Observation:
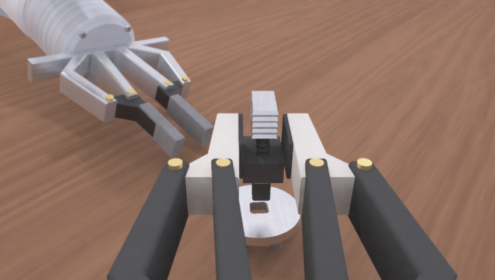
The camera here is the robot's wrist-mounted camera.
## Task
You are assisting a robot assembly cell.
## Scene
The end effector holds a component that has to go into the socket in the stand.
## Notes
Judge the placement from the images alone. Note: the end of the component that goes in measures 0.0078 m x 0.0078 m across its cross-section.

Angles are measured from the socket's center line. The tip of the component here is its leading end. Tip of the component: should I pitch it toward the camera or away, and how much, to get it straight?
Toward, 2°
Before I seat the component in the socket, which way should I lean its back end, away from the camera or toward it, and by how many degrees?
Away from the camera, by 2 degrees.
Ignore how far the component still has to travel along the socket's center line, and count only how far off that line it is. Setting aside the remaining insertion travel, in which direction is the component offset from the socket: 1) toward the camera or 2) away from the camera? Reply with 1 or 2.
1
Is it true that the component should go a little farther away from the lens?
Yes
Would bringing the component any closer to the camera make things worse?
Yes
